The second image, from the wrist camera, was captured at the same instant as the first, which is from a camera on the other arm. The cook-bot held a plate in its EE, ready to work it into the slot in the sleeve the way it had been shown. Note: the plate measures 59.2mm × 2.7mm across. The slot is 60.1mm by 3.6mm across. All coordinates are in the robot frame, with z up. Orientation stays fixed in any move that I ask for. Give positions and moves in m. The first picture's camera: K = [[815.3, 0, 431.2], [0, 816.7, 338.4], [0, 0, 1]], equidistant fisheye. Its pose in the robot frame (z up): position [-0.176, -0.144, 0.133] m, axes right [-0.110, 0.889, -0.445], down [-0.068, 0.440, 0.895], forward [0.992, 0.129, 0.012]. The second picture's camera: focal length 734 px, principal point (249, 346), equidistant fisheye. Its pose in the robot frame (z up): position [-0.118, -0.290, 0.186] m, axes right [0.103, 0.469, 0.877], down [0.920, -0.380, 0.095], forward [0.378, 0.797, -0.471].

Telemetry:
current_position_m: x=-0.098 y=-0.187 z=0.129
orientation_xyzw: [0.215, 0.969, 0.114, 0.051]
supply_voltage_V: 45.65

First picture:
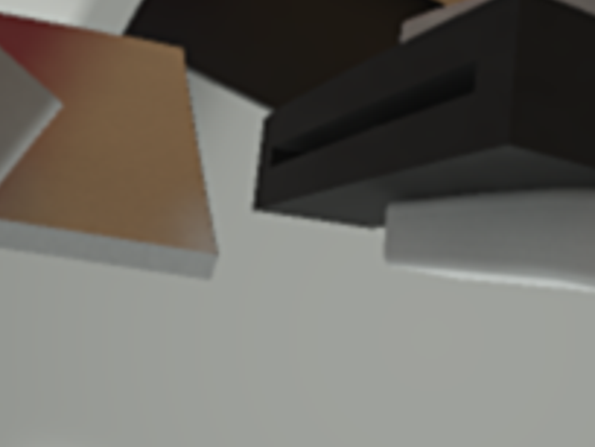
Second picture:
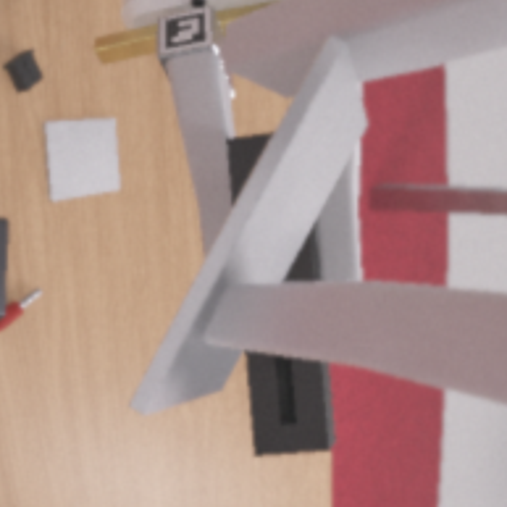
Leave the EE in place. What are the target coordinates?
x=-0.098 y=-0.187 z=0.129

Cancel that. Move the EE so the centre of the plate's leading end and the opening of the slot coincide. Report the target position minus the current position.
x=0.013 y=0.015 z=-0.011
